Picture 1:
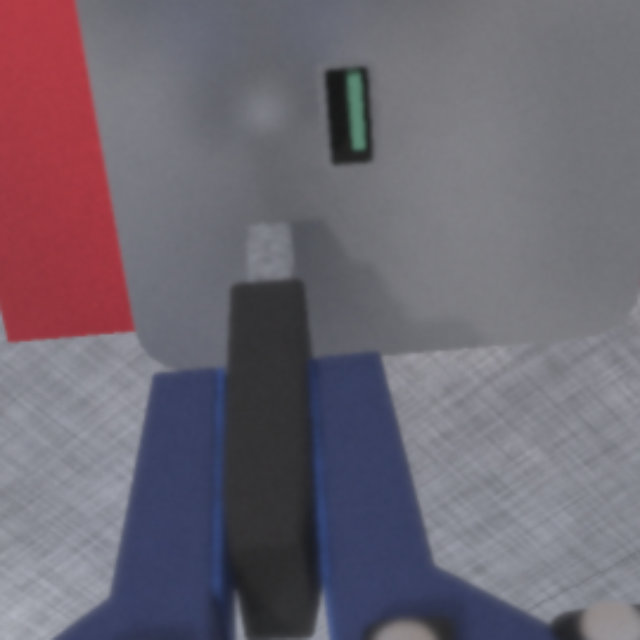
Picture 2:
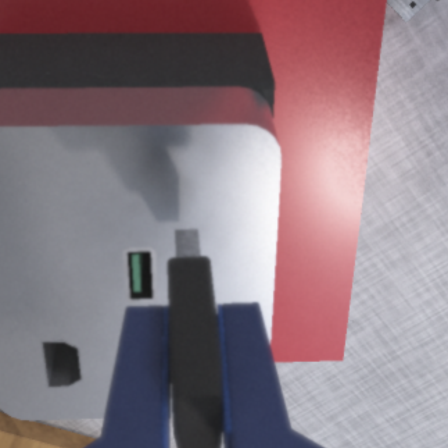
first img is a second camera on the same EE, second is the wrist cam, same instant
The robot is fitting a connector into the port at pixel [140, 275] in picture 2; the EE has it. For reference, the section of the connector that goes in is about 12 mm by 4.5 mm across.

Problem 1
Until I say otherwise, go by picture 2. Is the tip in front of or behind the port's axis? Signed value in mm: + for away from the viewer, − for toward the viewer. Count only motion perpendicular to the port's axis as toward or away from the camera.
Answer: -13
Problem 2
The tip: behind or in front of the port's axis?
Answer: in front
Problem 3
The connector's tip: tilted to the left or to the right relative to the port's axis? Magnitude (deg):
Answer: 1° left
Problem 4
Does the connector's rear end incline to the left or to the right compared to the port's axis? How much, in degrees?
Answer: 1° right
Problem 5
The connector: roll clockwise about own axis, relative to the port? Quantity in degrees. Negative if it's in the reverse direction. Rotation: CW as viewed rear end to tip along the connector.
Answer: -1
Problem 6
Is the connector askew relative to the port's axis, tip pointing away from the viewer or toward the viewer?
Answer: away
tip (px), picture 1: [274, 266]
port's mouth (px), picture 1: [349, 116]
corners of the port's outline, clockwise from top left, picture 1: [323, 69], [368, 65], [374, 162], [331, 165]
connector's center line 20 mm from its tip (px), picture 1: [274, 386]
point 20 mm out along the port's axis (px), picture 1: [362, 209]
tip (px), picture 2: [187, 255]
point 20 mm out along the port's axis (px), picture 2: [136, 338]
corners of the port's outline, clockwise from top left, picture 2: [127, 251], [151, 251], [153, 299], [130, 299]
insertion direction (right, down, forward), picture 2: [-0.06, -0.53, 0.85]
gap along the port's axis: 11 mm
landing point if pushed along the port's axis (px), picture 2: [186, 225]
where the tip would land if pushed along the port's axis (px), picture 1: [272, 215]
